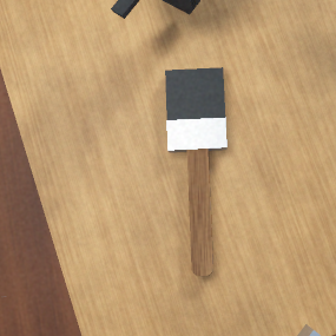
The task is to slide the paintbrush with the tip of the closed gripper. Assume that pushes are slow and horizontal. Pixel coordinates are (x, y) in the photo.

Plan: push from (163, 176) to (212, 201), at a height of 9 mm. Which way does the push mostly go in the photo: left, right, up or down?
right

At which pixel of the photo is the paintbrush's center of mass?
(197, 148)

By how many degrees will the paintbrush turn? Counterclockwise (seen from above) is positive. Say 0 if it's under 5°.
18
